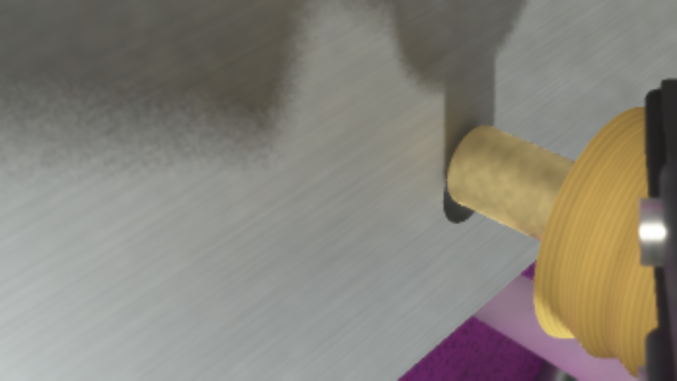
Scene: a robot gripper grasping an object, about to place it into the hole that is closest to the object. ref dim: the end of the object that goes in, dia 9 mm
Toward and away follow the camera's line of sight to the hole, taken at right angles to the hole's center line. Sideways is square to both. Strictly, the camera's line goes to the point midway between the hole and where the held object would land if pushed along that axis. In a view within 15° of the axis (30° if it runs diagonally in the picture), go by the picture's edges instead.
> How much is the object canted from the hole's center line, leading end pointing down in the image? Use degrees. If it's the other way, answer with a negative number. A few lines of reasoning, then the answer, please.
Leading end at (471, 162)
20 mm back along its center line: (625, 231)
If it were straight, that would be at (627, 223)
The difference has a component of 8.0 px down in the image
At about 9.91 px/mm, that's 8.0 / 9.91 = 0.8 mm
Its back end leans asin(0.8 / 20) = 2° that way, so its leading end points up in the image
=> -2
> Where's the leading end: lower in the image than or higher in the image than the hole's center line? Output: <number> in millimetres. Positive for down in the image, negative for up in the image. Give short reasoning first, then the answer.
Leading end at (471, 162), hole at (468, 182)
Gap along the axis ≈ 0.3 mm
Pushed straight in, it lands at (469, 161)
Its miss has a component of 19.8 px up in the image
Scale that way ≈ 9.3 px/mm
Offset = 19.8 / 9.3 = 2.1 mm
=> -2.1
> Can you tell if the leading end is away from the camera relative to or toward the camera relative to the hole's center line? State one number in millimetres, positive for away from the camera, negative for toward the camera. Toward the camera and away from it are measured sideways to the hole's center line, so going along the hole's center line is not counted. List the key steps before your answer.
Leading end at (471, 162), hole at (468, 182)
Gap along the axis ≈ 0.3 mm
Pushed straight in, it lands at (469, 161)
Its miss has a component of 7.5 px toward the camera
Scale that way ≈ 4.6 px/mm
Offset = 7.5 / 4.6 = 1.6 mm
=> -1.6
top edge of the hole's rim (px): (484, 143)
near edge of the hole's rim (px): (448, 175)
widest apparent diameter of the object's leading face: 80 px
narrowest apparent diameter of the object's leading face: 39 px
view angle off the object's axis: 60 degrees
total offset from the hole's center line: 2.7 mm
